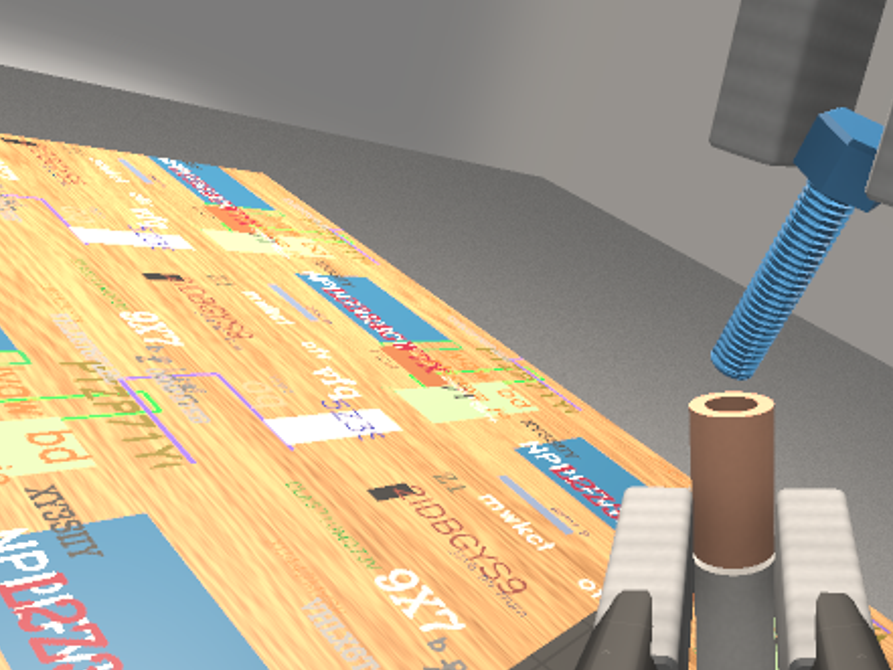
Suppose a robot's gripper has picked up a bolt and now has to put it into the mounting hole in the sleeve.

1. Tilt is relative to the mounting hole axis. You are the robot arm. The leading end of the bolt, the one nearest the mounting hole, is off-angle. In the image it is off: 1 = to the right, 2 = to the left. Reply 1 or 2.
2

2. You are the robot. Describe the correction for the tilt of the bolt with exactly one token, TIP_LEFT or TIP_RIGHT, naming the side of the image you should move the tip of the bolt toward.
TIP_RIGHT

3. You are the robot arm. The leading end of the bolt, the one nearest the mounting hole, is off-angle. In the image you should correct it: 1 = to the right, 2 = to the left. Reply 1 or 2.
1

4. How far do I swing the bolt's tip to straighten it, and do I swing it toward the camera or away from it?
23.7°, toward the camera

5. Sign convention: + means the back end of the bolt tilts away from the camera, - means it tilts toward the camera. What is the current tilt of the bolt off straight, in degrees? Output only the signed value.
-23.7
